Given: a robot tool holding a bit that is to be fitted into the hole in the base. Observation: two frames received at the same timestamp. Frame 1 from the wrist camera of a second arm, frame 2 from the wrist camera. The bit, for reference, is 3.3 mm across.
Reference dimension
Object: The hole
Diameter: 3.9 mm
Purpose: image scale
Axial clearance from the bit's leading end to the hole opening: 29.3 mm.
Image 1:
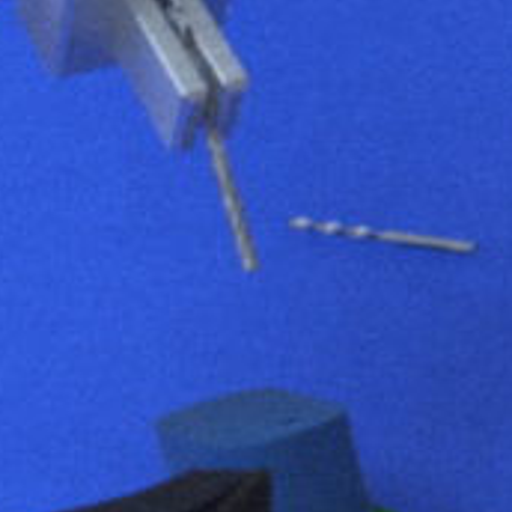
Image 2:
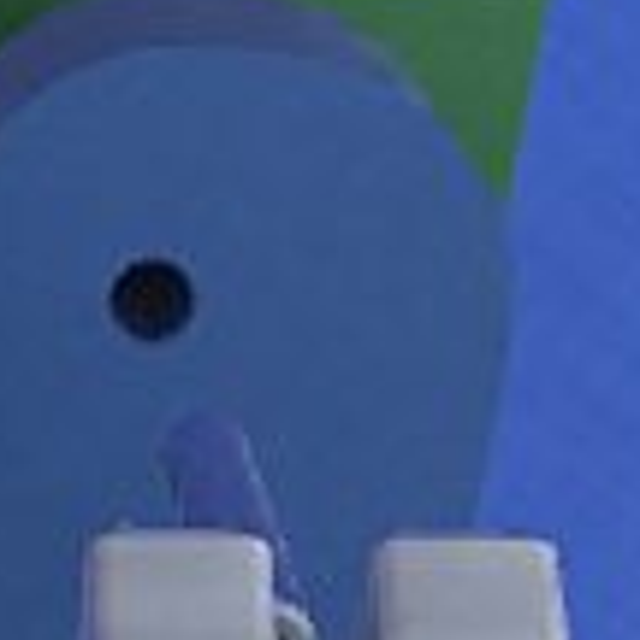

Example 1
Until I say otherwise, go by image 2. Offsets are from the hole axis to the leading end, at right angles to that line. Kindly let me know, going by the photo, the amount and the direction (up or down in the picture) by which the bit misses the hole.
Up, 1 mm
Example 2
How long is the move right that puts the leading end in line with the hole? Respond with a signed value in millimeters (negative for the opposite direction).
0
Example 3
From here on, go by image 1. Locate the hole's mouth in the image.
[291, 420]
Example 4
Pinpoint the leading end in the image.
[252, 271]
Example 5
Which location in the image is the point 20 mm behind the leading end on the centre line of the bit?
[221, 166]
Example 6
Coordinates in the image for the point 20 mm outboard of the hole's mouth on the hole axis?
[264, 318]
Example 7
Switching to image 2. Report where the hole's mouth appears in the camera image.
[151, 301]
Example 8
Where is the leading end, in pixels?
[205, 450]
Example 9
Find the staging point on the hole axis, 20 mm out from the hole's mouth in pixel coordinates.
[178, 410]
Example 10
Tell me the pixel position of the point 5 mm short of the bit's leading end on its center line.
[217, 489]
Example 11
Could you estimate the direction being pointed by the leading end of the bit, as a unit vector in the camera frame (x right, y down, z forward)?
[0.00, -0.35, 0.94]
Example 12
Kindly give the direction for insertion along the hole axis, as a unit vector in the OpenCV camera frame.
[0.02, -0.33, 0.94]
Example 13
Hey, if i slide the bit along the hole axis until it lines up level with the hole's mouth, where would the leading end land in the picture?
[160, 284]
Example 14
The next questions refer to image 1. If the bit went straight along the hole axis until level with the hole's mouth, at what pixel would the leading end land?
[291, 421]
